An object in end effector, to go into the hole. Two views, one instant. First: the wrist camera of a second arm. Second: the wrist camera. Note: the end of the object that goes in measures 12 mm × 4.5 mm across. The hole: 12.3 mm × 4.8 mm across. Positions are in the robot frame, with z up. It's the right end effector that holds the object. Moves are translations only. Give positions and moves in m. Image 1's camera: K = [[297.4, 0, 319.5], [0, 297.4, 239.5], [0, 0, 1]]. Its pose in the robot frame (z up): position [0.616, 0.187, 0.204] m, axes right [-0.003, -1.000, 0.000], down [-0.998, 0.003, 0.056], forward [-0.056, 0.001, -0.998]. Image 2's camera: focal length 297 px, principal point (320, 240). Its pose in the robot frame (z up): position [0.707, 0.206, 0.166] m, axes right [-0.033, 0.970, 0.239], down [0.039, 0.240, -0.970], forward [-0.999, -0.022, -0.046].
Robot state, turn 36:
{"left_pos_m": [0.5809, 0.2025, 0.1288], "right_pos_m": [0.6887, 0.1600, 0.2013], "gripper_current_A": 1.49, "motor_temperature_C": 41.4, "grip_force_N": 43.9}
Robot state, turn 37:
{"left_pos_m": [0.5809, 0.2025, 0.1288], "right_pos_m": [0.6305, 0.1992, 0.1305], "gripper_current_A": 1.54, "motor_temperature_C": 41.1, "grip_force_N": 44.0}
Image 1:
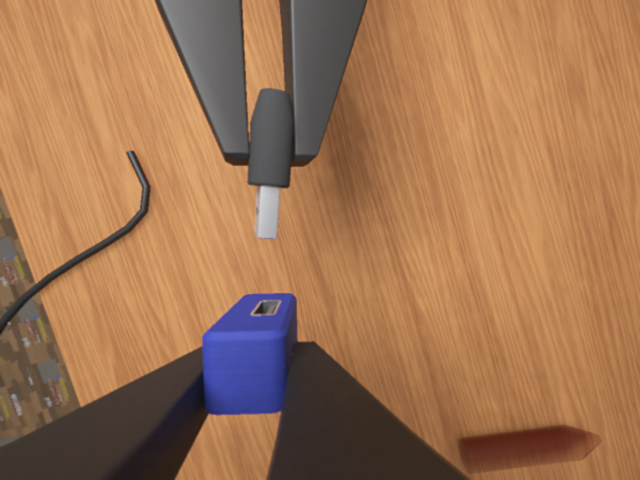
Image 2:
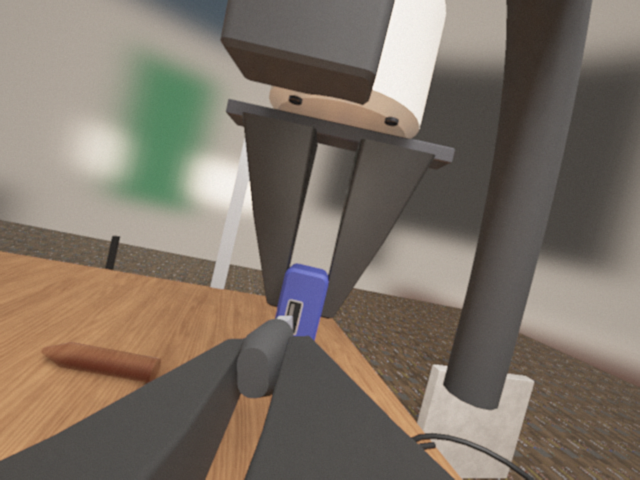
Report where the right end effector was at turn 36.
[0.6887, 0.1600, 0.2013]
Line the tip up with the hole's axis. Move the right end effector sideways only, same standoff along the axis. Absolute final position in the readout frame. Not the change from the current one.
[0.6305, 0.1992, 0.1305]
